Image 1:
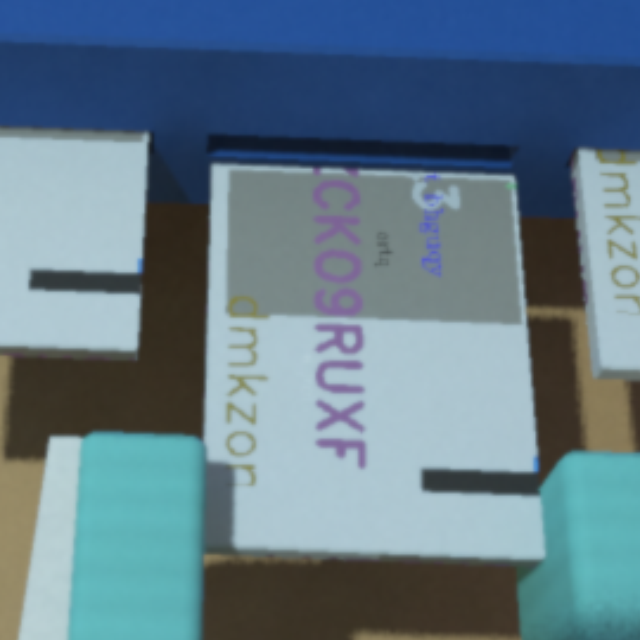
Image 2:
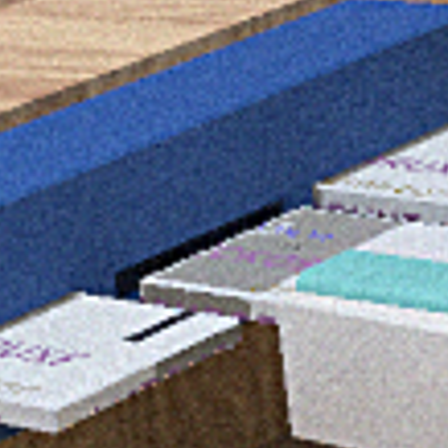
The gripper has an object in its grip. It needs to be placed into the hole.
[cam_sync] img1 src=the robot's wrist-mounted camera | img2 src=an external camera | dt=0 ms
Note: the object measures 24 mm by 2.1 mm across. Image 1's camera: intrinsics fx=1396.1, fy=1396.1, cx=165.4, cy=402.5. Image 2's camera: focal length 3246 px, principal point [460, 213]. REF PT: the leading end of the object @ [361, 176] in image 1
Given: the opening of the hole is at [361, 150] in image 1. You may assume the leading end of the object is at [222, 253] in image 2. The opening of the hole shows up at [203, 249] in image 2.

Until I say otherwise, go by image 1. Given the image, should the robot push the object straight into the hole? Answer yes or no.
Yes. It's lined up and straight, so push it straight in.
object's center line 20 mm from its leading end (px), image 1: [367, 402]
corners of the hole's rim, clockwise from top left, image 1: [207, 133], [520, 145], [511, 167], [206, 155]
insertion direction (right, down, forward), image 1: [0.04, -0.91, 0.42]
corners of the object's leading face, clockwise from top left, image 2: [137, 281], [300, 207], [302, 227], [139, 302]
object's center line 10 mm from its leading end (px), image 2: [303, 265]
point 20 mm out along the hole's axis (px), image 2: [368, 272]
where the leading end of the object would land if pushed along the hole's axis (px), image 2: [204, 251]
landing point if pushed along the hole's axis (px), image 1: [360, 152]
